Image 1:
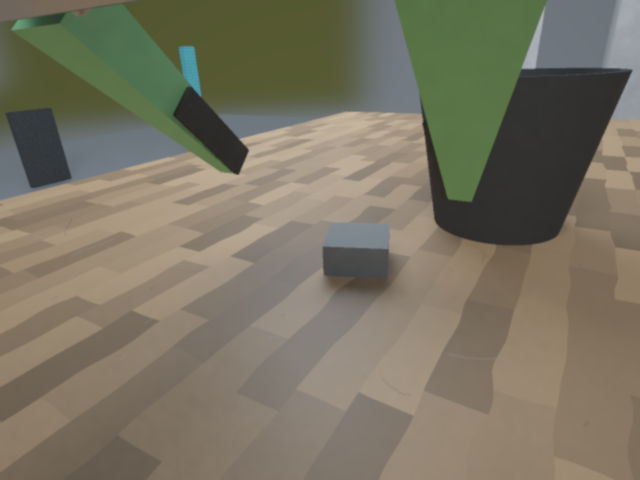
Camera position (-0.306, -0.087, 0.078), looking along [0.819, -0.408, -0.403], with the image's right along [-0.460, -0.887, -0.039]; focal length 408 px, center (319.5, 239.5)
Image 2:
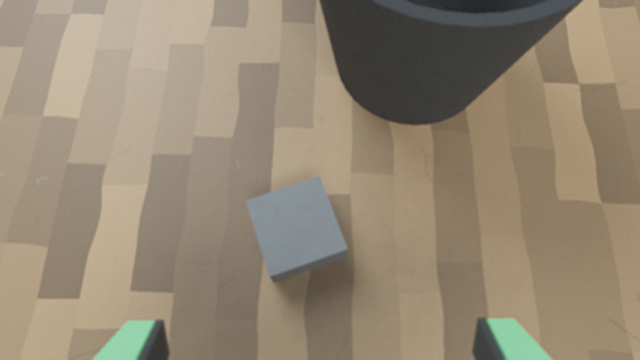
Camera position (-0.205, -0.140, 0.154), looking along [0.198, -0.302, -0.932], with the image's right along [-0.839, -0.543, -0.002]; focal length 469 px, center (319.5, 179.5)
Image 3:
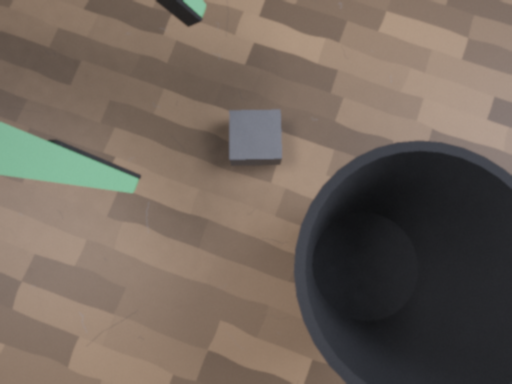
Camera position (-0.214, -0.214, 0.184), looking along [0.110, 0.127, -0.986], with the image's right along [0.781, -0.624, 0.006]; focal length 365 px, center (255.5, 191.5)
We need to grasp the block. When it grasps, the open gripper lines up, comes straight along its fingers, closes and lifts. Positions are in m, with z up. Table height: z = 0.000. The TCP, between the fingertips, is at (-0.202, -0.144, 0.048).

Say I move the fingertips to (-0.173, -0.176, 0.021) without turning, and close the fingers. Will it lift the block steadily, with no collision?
No.

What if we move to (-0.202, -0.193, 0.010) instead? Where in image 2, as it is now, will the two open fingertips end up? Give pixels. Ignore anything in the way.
(301, 207) and (506, 206)

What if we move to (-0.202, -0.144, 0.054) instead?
(157, 334) and (484, 332)

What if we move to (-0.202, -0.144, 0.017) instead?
(201, 341) and (439, 340)

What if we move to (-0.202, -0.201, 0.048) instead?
(311, 138) and (573, 136)
